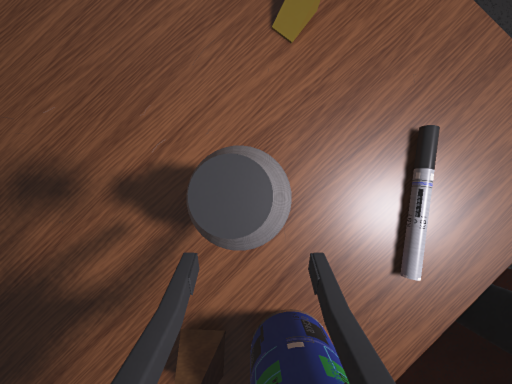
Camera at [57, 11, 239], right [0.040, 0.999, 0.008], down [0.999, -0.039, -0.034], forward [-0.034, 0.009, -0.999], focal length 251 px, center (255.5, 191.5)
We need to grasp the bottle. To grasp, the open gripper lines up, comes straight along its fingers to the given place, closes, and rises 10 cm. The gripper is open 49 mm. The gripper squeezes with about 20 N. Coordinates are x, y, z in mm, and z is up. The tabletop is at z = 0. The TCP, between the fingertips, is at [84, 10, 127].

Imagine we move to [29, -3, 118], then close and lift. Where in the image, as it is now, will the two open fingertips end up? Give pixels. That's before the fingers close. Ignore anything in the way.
[172, 144] and [273, 144]

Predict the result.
It's held firmly, and lifts cleanly.
